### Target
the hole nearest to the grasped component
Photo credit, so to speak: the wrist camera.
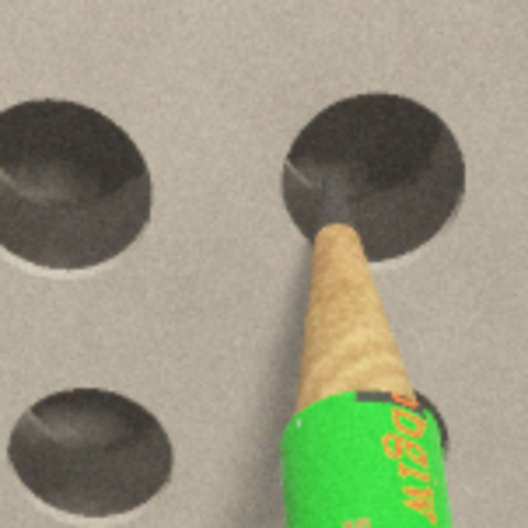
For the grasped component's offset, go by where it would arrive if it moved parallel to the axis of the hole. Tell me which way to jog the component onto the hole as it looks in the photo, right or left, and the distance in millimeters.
Right, 5 millimeters
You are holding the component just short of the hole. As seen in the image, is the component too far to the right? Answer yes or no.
No
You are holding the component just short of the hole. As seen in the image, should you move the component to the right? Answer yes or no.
Yes
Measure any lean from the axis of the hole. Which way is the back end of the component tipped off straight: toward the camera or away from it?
The back end is tipped away from the camera.
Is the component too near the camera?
Yes
